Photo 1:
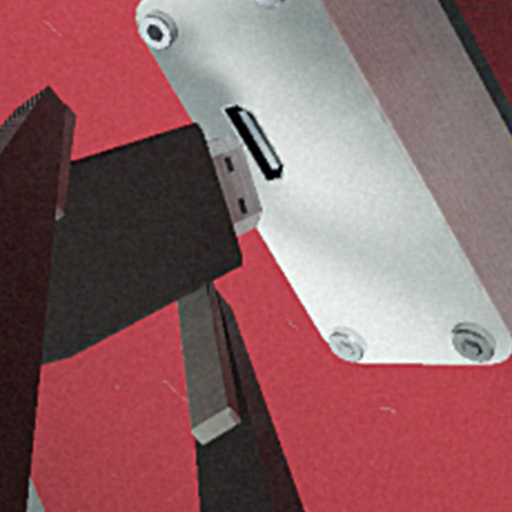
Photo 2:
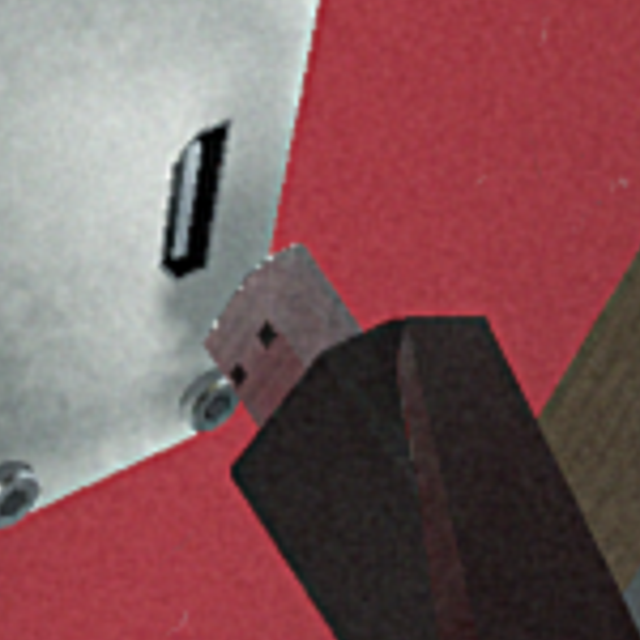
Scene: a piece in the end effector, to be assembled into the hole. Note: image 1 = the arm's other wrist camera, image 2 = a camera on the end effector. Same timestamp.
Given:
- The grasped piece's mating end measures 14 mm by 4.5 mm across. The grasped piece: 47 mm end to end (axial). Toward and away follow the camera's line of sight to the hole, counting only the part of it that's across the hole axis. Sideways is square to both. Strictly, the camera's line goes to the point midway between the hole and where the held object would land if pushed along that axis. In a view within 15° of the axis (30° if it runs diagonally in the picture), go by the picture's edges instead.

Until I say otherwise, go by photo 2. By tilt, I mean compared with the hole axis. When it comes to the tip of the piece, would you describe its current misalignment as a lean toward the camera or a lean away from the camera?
Toward
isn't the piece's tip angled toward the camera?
yes
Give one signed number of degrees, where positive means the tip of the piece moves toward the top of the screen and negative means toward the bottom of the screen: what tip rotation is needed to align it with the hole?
-14
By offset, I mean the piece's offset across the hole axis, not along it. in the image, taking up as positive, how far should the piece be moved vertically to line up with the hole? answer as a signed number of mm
+2.7 mm
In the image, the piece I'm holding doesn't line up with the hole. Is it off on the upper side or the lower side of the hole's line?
lower
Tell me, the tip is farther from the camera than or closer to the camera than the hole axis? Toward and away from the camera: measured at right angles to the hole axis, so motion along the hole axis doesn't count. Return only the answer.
closer
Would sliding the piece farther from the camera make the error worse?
No
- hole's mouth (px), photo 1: (256, 142)
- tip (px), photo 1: (242, 180)
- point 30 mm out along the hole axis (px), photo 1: (158, 262)
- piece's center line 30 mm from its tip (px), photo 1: (95, 241)
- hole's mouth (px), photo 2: (192, 207)
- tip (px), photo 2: (244, 300)
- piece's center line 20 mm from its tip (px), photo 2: (390, 516)
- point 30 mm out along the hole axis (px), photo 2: (448, 430)
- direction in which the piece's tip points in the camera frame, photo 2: [-0.52, -0.83, 0.21]
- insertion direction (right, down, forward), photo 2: [-0.60, -0.63, 0.50]
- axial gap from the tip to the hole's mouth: 11.3 mm
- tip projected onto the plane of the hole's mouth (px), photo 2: (155, 220)
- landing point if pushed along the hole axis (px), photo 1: (275, 138)
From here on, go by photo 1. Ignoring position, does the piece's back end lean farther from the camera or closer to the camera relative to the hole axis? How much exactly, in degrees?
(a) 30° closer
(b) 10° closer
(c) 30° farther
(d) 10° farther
b
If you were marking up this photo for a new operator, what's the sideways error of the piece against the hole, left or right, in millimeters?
Right, 1.9 mm
